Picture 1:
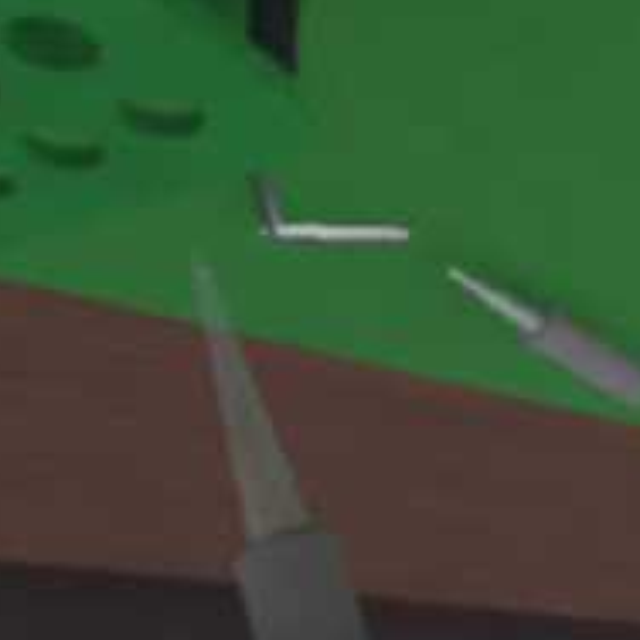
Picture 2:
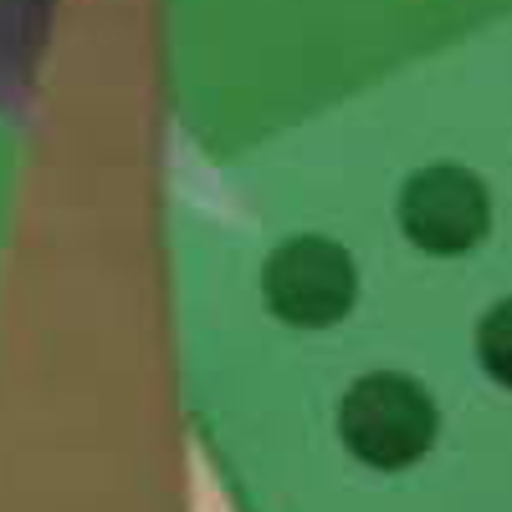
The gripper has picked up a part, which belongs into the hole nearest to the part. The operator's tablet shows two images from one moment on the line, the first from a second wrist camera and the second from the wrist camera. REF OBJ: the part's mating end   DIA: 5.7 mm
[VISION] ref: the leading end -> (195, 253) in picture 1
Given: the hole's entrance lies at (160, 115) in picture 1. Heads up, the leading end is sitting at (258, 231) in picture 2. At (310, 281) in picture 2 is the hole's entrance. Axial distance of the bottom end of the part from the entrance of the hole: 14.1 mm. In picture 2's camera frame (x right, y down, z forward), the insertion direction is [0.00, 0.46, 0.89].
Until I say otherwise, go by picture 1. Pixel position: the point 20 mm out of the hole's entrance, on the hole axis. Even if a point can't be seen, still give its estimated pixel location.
(148, 312)
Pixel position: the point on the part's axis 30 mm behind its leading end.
(284, 547)
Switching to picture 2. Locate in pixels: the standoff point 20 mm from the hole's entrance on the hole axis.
(310, 208)
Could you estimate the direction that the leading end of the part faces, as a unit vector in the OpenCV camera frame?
[0.31, 0.43, 0.85]
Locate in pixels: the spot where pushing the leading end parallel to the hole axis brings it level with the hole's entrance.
(261, 281)
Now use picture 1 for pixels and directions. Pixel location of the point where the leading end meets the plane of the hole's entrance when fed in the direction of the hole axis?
(202, 115)
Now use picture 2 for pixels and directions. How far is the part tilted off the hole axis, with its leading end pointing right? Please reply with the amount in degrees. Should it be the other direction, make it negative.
18
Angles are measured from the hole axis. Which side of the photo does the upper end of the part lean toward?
The left.
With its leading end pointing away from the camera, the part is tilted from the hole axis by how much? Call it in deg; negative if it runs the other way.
0
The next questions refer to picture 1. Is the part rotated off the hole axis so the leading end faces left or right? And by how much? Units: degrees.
left, 17 deg
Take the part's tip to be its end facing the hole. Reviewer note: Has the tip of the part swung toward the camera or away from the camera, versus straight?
The tip has swung 6° away from the camera.
